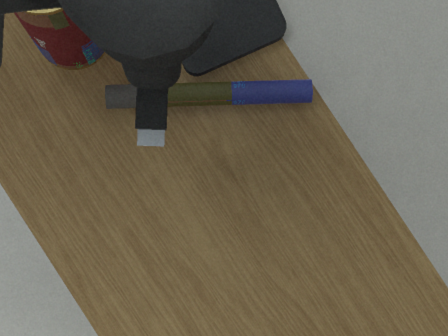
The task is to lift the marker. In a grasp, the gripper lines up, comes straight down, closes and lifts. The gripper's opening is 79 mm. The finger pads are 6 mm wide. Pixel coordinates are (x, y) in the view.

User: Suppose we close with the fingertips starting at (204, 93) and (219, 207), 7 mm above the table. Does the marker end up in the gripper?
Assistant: No
